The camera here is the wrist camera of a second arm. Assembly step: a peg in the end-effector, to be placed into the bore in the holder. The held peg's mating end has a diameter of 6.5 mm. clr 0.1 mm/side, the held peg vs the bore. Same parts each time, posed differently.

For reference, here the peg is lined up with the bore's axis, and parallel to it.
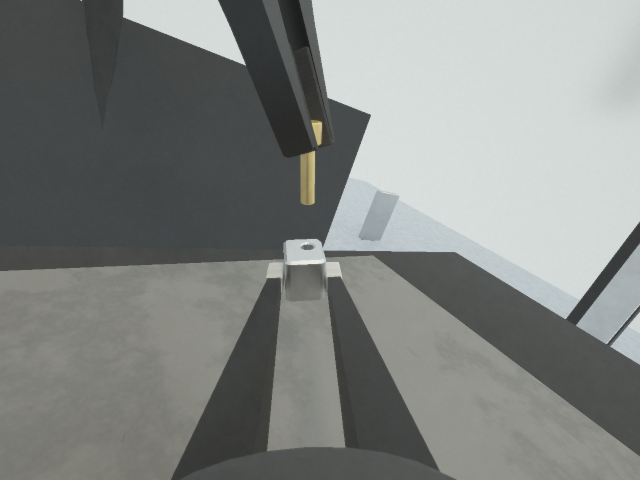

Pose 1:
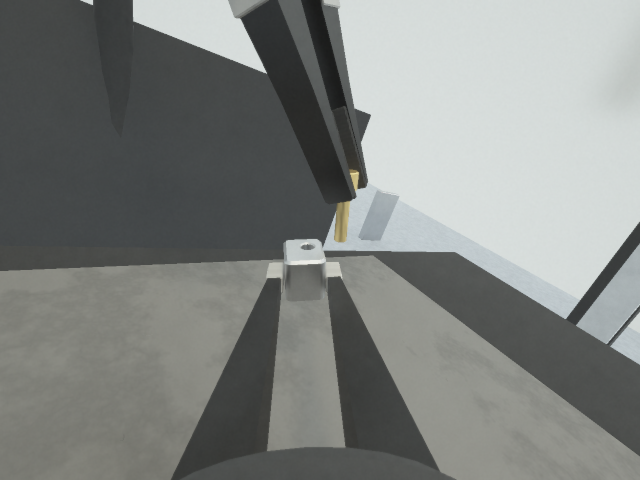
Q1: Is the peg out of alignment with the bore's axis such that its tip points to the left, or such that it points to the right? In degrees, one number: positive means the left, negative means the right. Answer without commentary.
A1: 2
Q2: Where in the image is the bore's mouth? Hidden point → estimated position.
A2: x=307, y=246
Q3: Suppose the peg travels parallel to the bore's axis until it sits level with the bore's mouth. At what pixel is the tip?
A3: x=340, y=241

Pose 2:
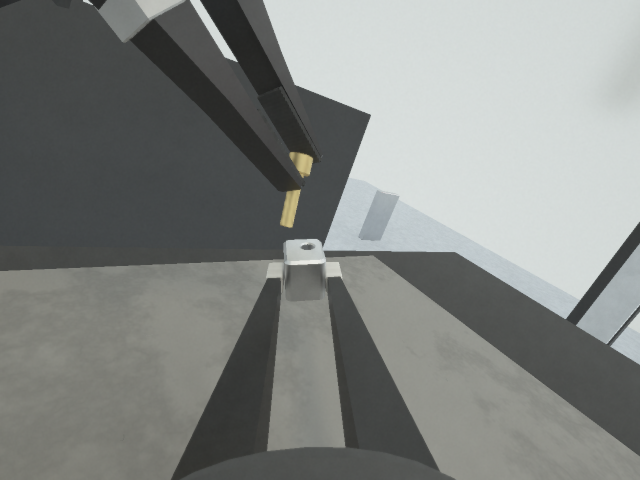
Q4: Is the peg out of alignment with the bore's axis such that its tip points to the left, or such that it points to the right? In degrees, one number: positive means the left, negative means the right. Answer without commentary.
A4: 13
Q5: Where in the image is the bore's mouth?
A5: x=307, y=246
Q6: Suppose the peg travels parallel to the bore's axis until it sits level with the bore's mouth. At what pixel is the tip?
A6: x=286, y=242

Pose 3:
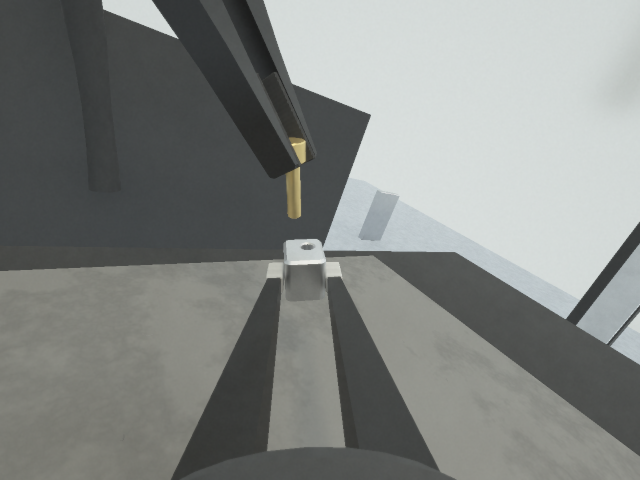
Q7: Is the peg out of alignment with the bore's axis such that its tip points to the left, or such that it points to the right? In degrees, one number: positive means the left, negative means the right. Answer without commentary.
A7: -1
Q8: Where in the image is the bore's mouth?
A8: x=307, y=246
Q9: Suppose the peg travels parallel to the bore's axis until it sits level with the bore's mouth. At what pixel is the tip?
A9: x=295, y=243

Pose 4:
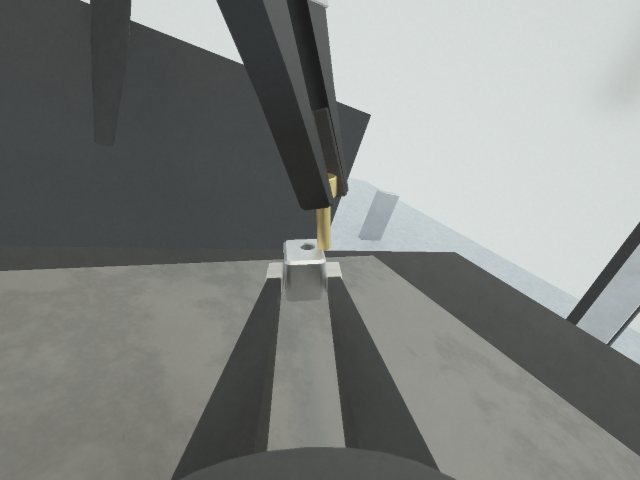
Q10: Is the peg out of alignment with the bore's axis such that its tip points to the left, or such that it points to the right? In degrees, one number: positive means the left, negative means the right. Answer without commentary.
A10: -2
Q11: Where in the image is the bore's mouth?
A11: x=307, y=246
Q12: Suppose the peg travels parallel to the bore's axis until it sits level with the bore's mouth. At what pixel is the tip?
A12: x=323, y=248

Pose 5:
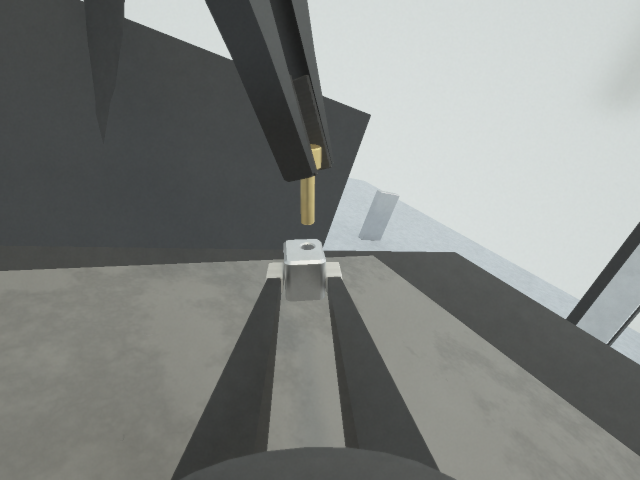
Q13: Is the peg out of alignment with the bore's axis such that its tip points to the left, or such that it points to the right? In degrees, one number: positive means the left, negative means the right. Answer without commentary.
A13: 0
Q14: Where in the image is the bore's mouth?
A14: x=307, y=246
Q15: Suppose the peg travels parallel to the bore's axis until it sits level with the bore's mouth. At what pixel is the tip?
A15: x=307, y=246

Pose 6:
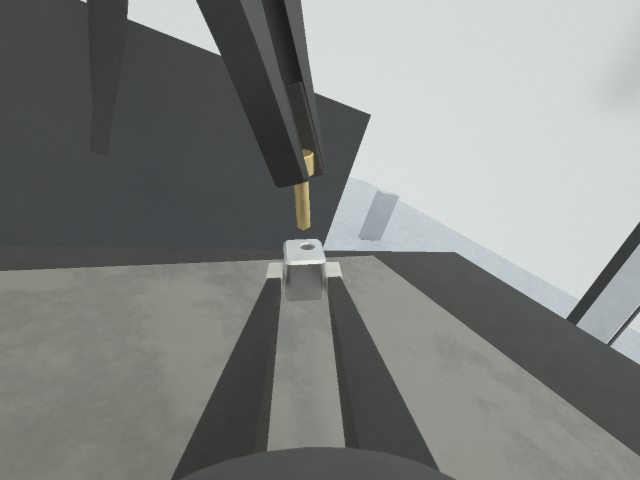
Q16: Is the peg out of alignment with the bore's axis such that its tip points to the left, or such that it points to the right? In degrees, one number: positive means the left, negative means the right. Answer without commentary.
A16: -3
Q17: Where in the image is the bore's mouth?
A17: x=307, y=246
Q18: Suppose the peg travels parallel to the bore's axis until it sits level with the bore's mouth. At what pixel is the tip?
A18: x=303, y=245

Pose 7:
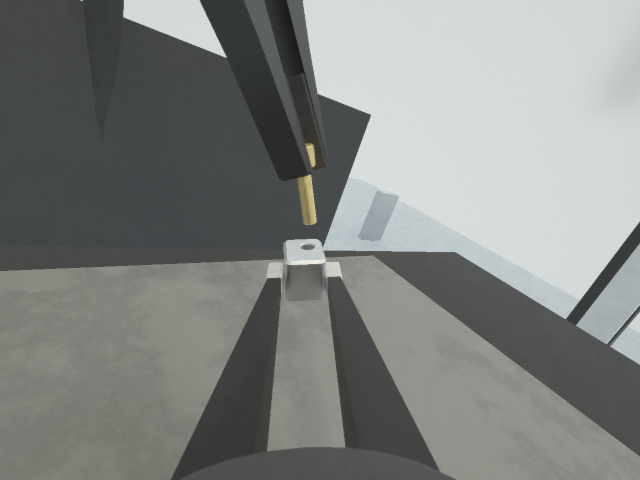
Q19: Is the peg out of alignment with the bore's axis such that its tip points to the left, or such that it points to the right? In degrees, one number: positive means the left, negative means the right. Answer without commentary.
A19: -7
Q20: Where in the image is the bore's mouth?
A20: x=307, y=246
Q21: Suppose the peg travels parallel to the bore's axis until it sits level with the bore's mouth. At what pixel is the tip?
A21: x=309, y=247
